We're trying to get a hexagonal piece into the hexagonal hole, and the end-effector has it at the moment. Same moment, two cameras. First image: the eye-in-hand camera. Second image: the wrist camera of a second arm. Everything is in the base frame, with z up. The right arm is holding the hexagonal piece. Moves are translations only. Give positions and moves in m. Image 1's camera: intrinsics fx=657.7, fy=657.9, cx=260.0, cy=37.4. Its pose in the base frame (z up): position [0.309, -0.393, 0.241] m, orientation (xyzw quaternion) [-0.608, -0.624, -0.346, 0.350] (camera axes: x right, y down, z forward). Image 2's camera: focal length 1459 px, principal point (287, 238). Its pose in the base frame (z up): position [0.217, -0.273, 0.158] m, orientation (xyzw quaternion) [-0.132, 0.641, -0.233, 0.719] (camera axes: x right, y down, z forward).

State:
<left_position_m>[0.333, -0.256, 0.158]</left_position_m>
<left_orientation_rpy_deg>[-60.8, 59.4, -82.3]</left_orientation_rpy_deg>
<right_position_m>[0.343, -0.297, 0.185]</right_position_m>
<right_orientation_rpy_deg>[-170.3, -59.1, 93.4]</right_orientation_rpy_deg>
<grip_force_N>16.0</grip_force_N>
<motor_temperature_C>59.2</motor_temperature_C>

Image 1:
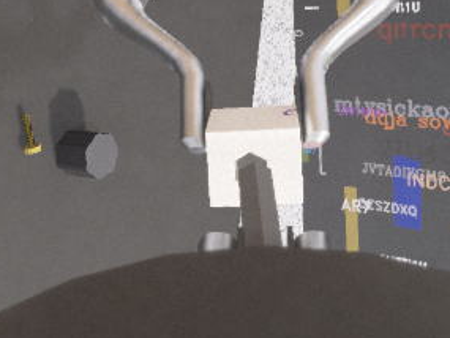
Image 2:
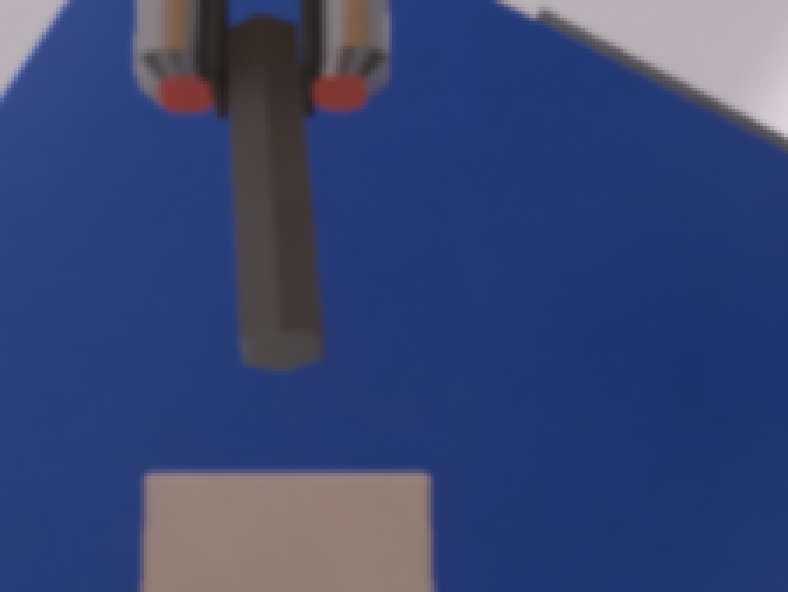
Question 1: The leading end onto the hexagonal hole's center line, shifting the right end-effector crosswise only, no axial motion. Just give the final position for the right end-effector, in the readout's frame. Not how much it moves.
[0.346, -0.297, 0.184]
